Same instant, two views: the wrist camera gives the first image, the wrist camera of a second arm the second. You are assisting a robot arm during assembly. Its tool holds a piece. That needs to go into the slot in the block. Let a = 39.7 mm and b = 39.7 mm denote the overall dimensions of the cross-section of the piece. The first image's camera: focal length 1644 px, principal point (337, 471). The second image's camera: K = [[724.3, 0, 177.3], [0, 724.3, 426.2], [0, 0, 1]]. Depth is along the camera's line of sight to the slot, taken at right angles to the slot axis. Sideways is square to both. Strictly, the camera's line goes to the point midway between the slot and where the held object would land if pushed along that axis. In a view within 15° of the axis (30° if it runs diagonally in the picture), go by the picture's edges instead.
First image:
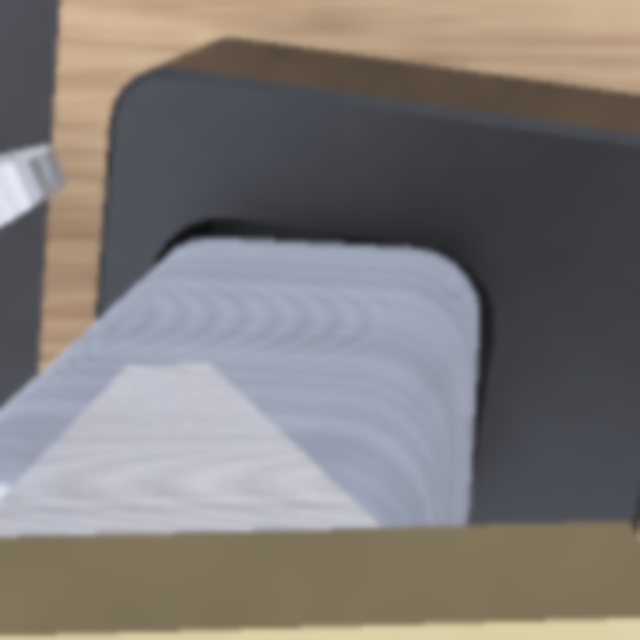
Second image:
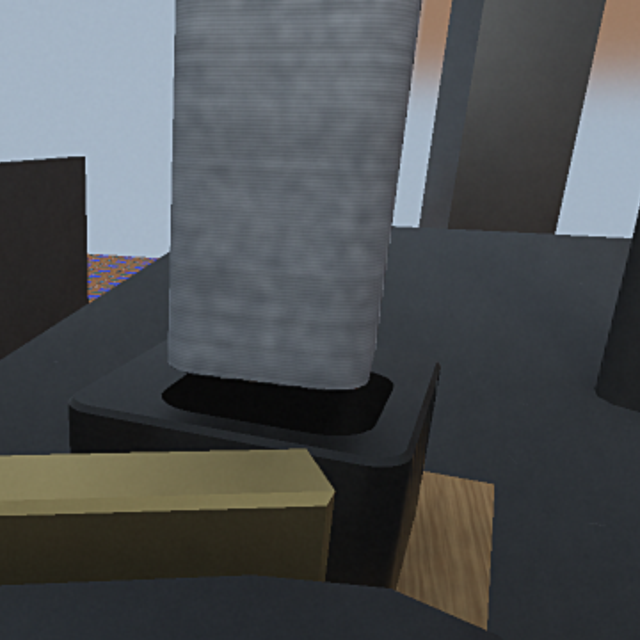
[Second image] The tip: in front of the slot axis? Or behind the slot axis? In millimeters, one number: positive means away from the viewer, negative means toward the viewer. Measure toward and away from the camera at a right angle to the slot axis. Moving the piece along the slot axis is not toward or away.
1.6
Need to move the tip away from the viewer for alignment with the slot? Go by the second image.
No
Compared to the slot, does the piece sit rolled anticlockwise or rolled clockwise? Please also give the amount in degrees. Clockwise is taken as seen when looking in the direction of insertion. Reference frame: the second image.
Anticlockwise, 6°
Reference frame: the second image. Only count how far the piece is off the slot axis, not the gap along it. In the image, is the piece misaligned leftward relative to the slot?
Yes
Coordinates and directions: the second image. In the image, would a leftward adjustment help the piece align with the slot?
No
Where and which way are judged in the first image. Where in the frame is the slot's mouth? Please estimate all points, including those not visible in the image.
(309, 401)
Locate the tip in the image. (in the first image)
(311, 403)
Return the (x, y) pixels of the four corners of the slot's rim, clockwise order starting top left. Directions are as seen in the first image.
(155, 205), (507, 259), (454, 585), (128, 530)
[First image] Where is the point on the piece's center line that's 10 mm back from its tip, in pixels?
(297, 429)
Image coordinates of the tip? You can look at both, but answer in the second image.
(276, 354)
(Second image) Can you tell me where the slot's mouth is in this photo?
(281, 388)
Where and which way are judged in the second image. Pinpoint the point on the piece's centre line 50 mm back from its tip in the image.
(296, 95)
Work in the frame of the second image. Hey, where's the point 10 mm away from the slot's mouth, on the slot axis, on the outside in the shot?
(285, 343)
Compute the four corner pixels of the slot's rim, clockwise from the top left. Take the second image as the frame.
(144, 403), (220, 349), (400, 374), (367, 443)
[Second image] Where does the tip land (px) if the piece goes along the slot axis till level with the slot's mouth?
(273, 385)
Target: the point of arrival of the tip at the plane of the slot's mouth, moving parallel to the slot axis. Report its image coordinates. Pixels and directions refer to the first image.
(319, 387)
